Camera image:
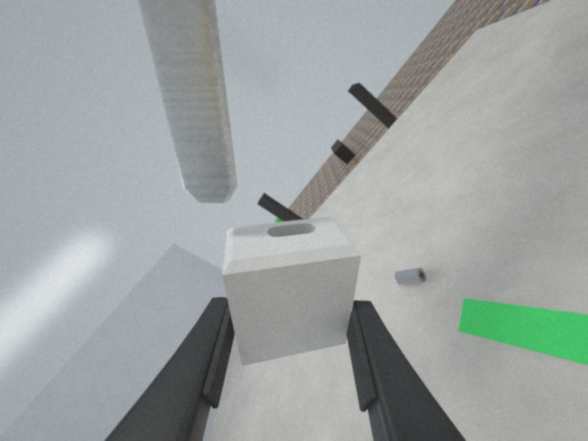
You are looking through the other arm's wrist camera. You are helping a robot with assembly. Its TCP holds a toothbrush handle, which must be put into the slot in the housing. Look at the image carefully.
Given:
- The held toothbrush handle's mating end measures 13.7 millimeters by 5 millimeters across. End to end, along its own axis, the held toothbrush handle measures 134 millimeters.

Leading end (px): [213, 200]
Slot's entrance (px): [291, 229]
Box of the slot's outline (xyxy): [267, 223, 315, 237]
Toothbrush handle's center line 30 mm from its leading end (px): [188, 63]
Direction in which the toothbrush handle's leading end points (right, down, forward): [0.00, 0.89, 0.46]
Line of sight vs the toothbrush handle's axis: 69°
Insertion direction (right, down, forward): [0.01, 0.88, 0.48]
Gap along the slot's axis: 11.9 mm
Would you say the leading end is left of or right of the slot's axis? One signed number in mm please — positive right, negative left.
-21.0
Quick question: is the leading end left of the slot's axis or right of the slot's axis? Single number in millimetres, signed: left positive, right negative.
+21.0
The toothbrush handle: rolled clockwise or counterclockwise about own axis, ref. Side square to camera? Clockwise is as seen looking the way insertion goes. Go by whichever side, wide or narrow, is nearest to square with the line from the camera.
Clockwise
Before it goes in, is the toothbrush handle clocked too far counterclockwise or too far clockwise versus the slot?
clockwise
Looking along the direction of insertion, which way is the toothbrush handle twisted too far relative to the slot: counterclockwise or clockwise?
clockwise
